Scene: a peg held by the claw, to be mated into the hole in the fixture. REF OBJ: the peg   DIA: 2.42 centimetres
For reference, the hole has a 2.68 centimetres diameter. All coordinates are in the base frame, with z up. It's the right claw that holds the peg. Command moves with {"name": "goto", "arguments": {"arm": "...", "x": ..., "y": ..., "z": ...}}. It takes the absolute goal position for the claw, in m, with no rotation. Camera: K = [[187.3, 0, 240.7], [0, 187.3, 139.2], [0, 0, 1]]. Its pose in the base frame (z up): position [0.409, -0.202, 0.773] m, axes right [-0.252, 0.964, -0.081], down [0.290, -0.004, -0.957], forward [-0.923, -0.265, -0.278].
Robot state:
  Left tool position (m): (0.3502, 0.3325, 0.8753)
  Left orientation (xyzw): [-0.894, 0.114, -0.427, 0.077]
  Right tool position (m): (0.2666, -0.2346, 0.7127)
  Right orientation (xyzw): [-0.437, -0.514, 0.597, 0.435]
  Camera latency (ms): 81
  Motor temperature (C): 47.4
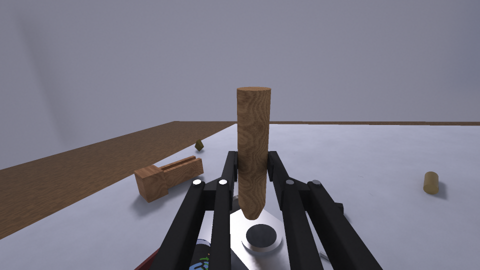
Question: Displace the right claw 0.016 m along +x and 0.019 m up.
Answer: {"name": "goto", "arguments": {"arm": "right", "x": 0.2826, "y": -0.2346, "z": 0.7317}}
